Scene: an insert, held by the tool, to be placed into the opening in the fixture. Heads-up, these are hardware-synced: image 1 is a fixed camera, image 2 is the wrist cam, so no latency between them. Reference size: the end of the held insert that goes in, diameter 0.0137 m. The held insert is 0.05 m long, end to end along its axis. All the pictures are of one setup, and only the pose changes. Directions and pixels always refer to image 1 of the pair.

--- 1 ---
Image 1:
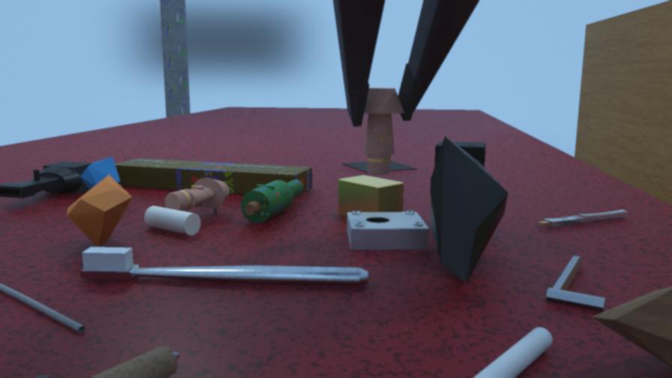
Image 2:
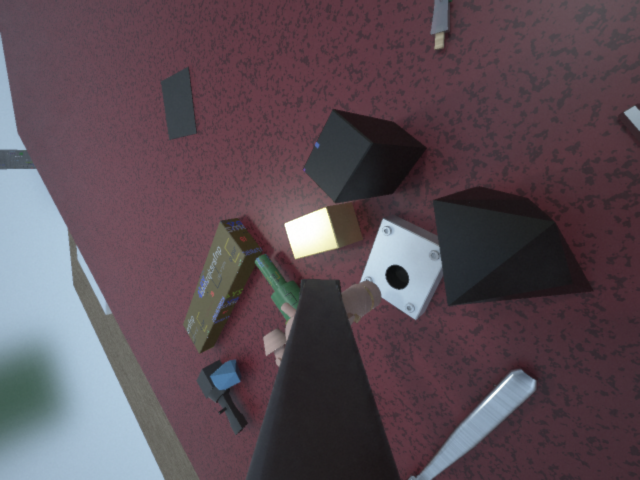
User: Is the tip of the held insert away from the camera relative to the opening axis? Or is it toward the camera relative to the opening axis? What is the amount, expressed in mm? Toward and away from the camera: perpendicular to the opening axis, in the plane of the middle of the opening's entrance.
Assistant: 0.0 mm
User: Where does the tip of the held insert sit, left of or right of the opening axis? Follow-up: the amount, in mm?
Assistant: 0.0 mm
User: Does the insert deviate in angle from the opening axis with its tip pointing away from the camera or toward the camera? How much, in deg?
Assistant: 0°
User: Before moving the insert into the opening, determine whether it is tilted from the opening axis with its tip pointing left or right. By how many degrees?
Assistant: 0°
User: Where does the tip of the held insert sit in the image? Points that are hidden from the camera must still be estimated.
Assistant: (378,173)
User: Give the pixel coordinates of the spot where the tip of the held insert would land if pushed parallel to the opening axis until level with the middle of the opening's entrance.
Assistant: (377,219)

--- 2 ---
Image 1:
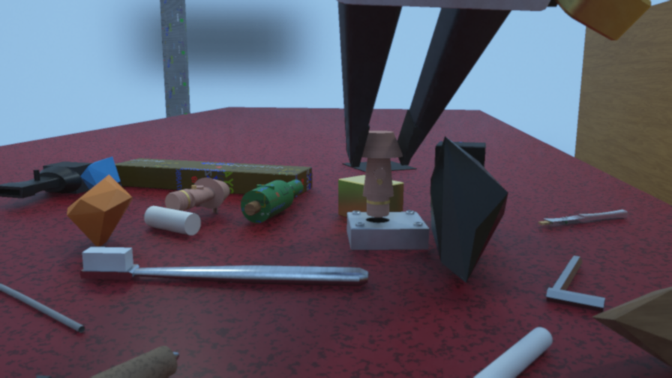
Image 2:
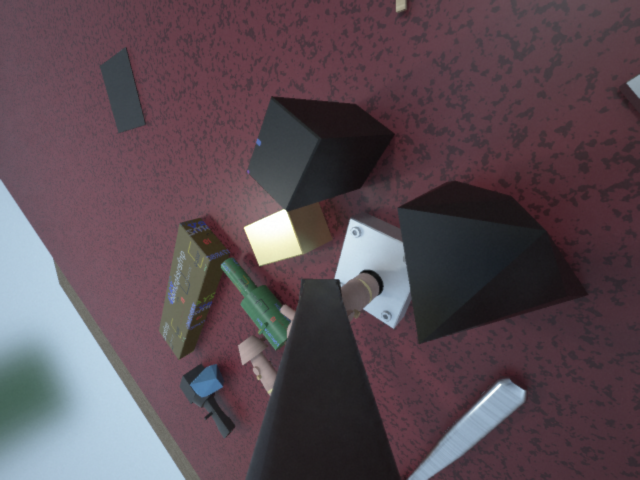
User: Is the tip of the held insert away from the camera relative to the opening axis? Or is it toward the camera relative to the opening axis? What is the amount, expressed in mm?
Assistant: 0.0 mm
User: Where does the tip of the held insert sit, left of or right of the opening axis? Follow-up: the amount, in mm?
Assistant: 0.0 mm
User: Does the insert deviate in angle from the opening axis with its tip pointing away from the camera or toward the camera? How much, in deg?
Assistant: 0°
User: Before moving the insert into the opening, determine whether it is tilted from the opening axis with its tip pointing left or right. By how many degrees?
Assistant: 0°
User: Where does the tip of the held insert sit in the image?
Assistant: (377,214)
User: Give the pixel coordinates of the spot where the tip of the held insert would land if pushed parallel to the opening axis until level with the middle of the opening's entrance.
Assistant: (377,219)

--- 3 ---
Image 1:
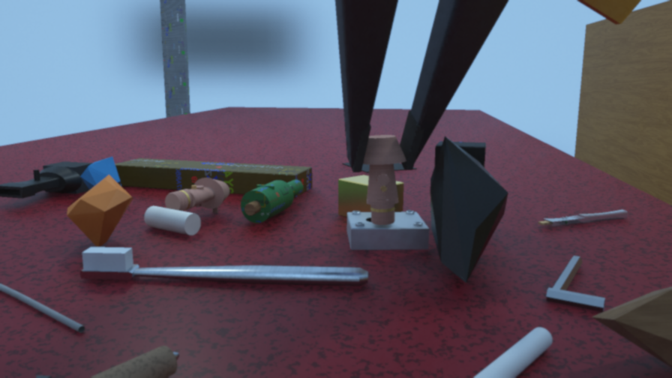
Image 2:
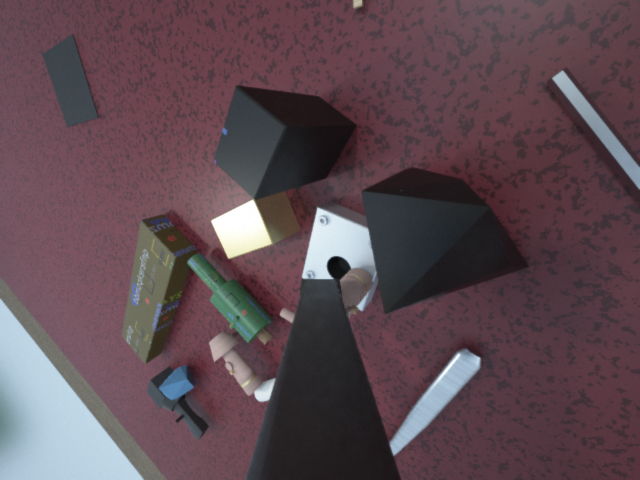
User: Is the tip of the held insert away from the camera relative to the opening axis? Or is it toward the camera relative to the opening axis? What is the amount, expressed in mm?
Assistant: 12.9 mm toward
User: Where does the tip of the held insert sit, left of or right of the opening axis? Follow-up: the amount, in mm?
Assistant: 3.3 mm right
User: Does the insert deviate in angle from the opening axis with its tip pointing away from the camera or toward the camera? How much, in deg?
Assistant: 1° away
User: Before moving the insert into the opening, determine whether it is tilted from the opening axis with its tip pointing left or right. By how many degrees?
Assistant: 3° right
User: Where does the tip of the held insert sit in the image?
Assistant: (383,222)
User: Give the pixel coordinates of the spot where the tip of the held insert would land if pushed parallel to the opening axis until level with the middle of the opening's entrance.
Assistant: (383,225)

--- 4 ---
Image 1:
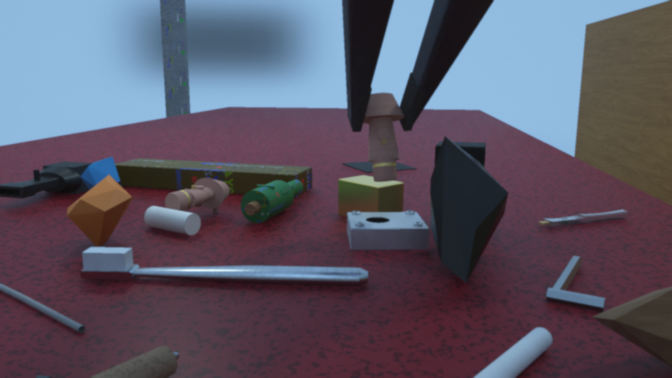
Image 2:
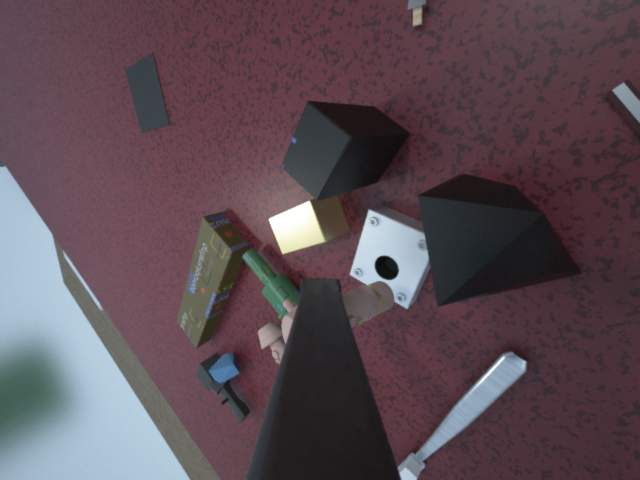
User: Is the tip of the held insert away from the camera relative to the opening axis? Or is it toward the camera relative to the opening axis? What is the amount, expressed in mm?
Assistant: 10.8 mm toward
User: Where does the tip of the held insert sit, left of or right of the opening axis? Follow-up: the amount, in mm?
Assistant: 4.2 mm right
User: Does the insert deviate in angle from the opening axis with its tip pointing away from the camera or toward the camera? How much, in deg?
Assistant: 16° toward
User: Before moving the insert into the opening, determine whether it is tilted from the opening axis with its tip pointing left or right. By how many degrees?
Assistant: 6° right
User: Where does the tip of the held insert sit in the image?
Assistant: (385,180)
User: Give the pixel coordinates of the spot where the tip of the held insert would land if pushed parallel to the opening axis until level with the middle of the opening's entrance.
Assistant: (384,224)

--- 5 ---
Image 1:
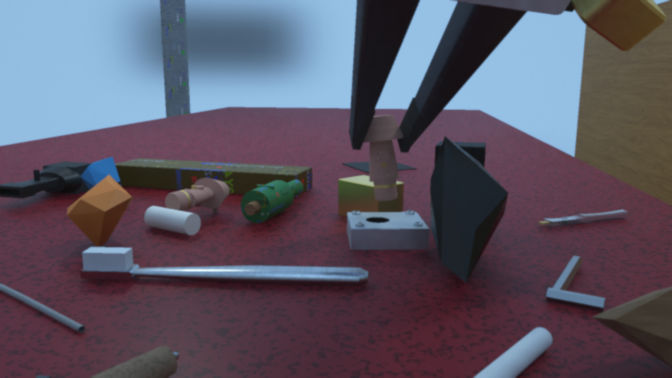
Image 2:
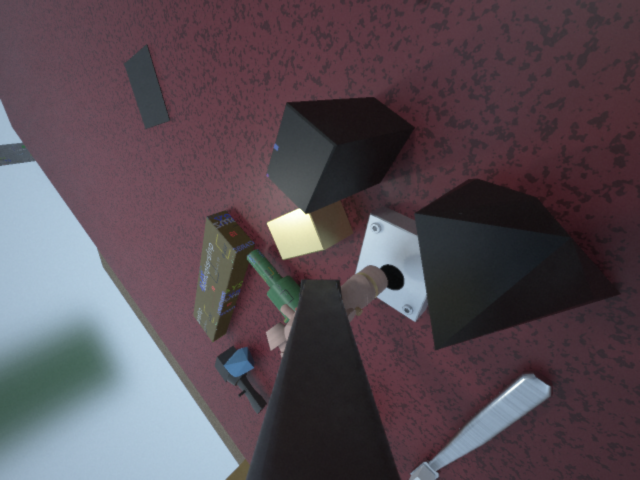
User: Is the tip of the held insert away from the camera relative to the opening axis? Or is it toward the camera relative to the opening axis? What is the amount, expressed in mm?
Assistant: 3.4 mm away
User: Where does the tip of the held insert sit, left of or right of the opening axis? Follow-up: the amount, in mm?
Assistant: 5.1 mm right
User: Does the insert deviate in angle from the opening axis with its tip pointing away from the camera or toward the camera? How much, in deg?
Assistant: 2° toward
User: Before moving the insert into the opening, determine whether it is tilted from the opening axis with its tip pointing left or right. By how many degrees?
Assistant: 7° right
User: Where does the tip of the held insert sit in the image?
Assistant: (386,198)
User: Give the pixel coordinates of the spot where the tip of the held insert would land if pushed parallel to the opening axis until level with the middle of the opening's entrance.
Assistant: (386,218)
